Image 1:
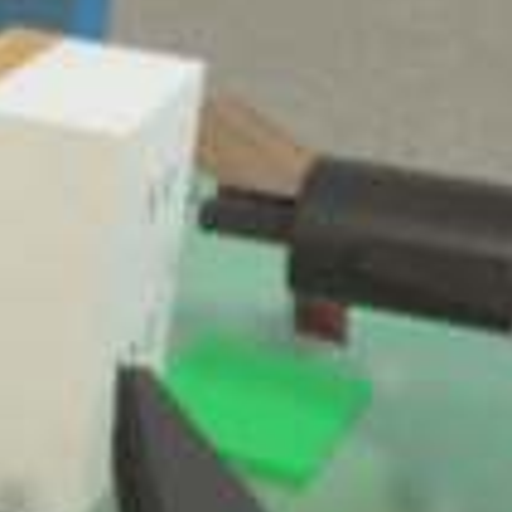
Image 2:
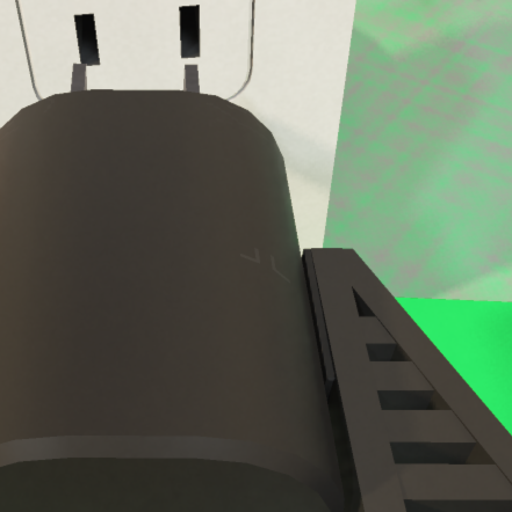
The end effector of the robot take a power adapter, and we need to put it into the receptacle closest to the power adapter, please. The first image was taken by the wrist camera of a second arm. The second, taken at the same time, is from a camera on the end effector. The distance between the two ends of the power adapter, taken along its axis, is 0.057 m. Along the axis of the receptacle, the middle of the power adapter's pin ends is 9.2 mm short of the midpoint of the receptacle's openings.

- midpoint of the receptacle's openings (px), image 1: (160, 192)
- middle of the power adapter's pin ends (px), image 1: (207, 206)
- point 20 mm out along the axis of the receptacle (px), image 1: (265, 213)
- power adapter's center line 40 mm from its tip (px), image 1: (426, 244)
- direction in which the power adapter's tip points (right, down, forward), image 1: [-0.94, -0.19, 0.28]
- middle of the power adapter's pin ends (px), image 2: (135, 85)
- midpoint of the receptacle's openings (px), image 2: (138, 36)
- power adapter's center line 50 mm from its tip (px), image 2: (133, 452)
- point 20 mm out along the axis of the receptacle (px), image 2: (143, 139)
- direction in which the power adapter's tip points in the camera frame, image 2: [0.00, -0.75, 0.66]
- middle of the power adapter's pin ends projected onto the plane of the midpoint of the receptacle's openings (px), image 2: (133, 41)
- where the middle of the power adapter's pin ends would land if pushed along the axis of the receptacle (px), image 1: (159, 196)

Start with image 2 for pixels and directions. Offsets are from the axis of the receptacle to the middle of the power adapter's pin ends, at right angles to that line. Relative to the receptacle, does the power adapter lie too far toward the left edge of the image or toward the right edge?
It lies too far toward the left edge.

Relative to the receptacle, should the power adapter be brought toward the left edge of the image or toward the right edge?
It should be brought toward the right edge.

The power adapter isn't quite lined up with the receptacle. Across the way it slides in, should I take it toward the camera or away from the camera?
toward

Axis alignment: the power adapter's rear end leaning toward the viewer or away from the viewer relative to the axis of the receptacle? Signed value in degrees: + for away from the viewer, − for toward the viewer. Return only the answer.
-2

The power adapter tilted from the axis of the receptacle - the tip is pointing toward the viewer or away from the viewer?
away

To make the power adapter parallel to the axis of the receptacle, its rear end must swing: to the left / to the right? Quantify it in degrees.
right, 1°

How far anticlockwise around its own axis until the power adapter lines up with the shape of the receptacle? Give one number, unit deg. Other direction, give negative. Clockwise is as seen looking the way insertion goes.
5

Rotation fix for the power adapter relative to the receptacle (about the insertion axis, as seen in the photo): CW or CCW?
CCW
